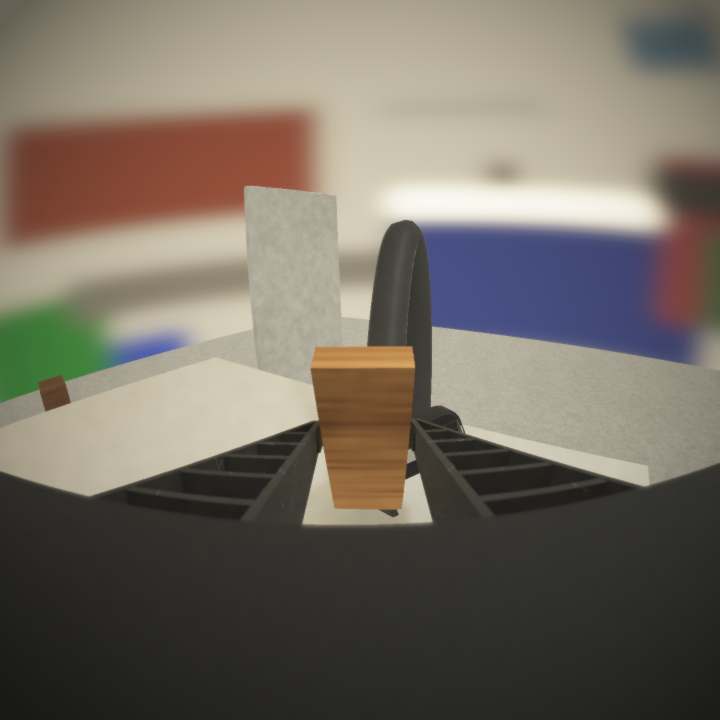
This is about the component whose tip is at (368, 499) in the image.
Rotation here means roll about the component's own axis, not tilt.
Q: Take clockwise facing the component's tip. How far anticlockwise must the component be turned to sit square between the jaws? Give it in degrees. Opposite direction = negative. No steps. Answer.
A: -2
